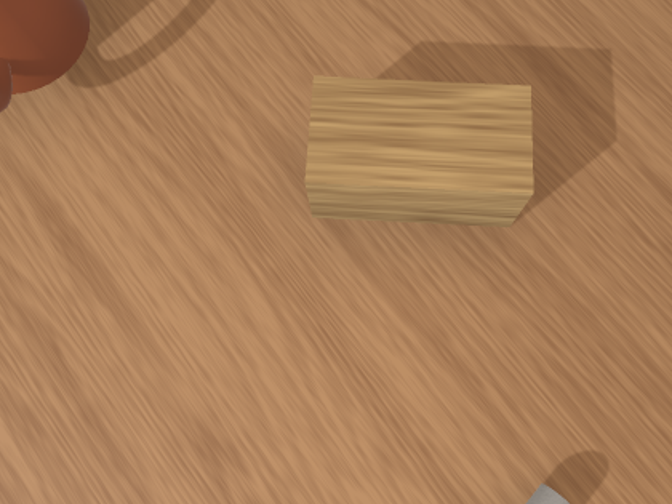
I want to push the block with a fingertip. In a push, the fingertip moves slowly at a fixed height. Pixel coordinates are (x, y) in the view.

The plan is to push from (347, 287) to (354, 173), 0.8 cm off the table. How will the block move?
It slides, and turns clockwise by about 30° (seen from above).

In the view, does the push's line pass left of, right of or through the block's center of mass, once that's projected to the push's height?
Left of it

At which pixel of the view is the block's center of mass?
(416, 155)
